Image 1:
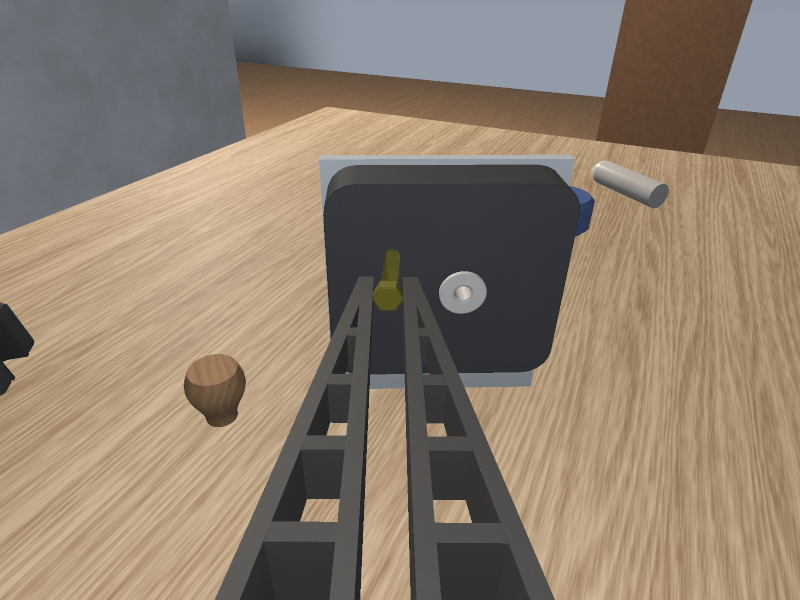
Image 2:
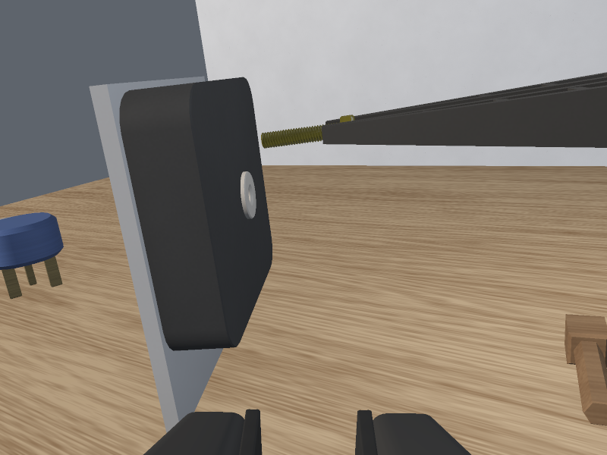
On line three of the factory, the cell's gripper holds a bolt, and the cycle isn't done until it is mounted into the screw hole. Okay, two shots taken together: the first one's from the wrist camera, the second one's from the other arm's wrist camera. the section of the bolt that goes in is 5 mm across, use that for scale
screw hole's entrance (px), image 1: (463, 294)
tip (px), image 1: (392, 256)
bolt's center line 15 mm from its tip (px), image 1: (390, 277)
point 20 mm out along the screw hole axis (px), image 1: (472, 325)
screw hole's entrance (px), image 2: (250, 195)
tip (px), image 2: (263, 140)
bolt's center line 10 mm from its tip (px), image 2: (294, 136)
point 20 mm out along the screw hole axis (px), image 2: (304, 190)
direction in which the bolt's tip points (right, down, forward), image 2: [-0.97, 0.09, 0.21]
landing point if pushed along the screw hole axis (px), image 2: (224, 144)
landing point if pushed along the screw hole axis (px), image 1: (391, 239)
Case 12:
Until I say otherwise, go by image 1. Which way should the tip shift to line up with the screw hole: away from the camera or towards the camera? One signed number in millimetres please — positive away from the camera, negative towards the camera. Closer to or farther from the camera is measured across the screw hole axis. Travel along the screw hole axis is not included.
27.7
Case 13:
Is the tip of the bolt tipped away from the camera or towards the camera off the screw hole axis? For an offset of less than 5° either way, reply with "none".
none
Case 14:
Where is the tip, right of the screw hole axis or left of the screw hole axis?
left
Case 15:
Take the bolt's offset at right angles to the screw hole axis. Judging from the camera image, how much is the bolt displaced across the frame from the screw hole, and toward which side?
21.4 mm toward the left
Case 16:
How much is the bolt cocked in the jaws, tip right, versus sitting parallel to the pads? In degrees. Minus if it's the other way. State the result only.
3
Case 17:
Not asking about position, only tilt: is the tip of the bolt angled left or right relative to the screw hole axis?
right
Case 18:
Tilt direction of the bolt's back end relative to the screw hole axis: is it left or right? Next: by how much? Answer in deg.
4° left
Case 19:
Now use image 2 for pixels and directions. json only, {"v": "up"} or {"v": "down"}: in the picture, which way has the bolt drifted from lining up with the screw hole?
{"v": "up"}
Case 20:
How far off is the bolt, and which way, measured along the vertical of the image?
17.6 mm toward the top
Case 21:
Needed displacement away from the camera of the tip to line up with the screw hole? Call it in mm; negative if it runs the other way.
30.3
